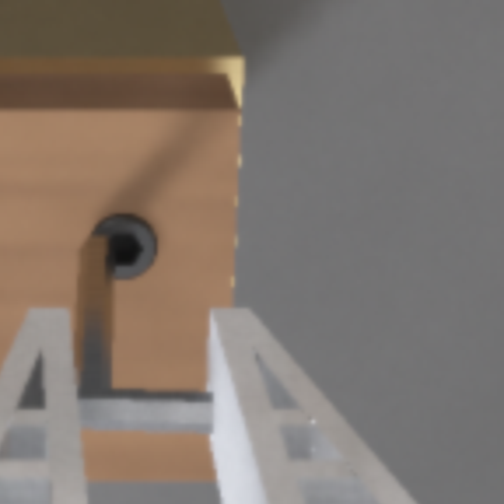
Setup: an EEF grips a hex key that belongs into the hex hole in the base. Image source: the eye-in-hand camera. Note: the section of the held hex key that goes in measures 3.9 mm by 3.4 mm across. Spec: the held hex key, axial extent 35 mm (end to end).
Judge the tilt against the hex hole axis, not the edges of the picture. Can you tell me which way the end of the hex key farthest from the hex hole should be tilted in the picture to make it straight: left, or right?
Right

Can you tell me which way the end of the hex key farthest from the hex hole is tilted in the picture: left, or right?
Left

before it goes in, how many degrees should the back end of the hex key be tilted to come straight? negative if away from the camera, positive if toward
+4°

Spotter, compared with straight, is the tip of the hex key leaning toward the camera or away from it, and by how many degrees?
Toward the camera, 4°

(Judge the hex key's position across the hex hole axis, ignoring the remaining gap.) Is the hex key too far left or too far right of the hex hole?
left

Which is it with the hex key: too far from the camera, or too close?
Too close to the camera, 1.2 mm.

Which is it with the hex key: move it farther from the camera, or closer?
Move it farther from the camera, 1.2 mm.
